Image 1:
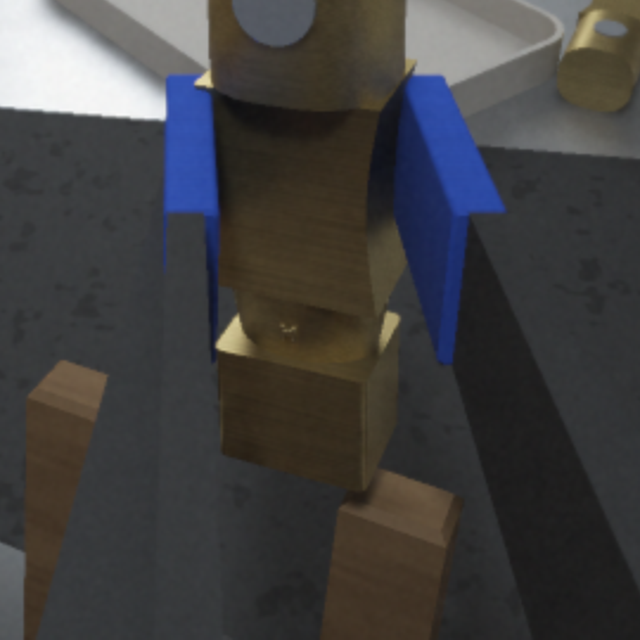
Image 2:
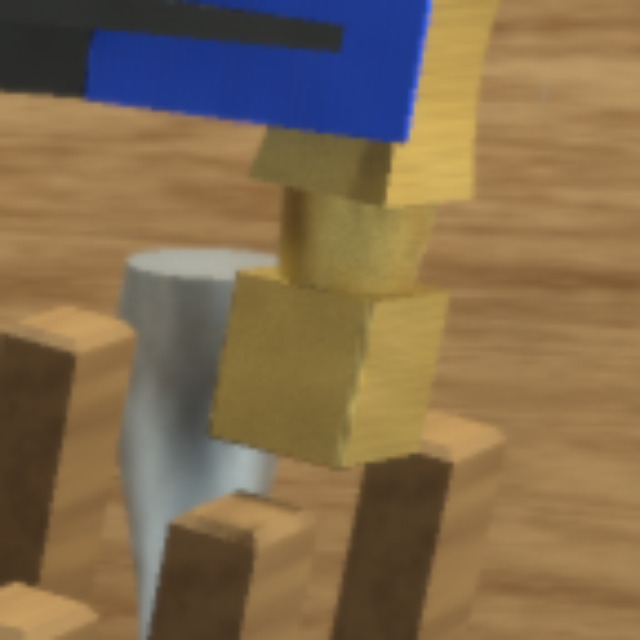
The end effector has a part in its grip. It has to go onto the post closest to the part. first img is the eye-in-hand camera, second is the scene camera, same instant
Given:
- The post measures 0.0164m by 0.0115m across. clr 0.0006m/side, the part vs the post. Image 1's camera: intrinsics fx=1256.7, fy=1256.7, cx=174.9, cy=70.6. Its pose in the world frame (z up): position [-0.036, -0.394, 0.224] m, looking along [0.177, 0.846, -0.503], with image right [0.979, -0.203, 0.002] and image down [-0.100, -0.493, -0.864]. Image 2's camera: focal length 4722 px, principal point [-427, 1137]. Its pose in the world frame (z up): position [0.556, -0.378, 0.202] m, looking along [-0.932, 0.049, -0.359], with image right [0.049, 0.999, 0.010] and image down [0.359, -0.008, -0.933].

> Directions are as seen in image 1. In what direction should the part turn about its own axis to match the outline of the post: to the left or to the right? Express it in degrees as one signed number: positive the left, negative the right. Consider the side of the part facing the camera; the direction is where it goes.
0

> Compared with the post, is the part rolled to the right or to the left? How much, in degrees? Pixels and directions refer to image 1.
0 degrees

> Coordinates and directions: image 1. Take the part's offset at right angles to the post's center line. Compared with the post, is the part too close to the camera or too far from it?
Too far

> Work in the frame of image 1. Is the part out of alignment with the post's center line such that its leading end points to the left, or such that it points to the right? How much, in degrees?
Right, 6 degrees

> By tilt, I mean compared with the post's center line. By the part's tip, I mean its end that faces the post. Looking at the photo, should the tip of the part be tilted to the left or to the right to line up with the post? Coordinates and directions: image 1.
To the left.

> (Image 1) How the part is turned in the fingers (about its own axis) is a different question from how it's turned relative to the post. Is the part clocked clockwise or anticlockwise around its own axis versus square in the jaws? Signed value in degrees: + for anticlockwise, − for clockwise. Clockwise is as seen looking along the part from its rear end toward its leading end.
-25
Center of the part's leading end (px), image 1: [309, 437]
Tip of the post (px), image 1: [403, 496]
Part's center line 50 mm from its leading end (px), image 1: [307, 146]
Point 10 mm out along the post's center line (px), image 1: [411, 443]
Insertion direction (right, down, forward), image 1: [-0.06, 0.92, 0.40]
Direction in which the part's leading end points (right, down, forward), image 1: [0.05, 0.92, 0.39]
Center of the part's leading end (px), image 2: [312, 445]
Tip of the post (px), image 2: [246, 510]
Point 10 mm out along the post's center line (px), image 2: [262, 427]
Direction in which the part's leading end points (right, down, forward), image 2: [-0.14, 0.94, 0.33]
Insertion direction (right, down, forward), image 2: [-0.12, 0.90, 0.42]
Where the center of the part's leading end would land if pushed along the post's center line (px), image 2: [304, 485]
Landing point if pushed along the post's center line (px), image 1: [306, 463]

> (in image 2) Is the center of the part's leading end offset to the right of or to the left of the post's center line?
Right

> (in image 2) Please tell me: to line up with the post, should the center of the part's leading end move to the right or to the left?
Left
